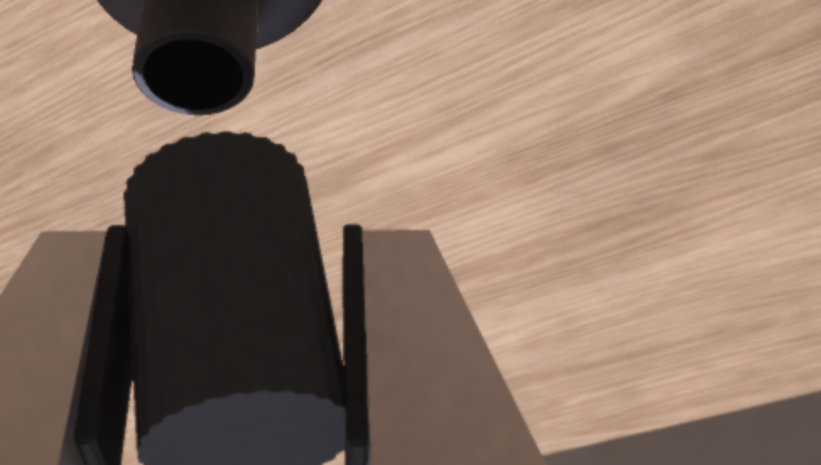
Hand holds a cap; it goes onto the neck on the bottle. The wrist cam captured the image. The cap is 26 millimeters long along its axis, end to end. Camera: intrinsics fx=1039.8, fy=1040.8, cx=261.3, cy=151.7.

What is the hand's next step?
Swing the cap's tail end 9° left, pivoting on its leading end. Shift the cap 3.3 mm left and 4.6 mm closer to the camera. Then slide it straight on.
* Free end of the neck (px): (193, 75)
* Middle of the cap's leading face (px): (215, 192)
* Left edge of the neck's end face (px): (131, 69)
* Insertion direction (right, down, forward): [0.04, -0.77, 0.64]
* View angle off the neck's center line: 46°
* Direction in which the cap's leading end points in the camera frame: [-0.13, -0.76, 0.64]
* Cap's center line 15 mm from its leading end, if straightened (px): (204, 329)
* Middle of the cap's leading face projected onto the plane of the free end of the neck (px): (222, 110)
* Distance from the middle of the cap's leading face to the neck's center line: 5.6 mm
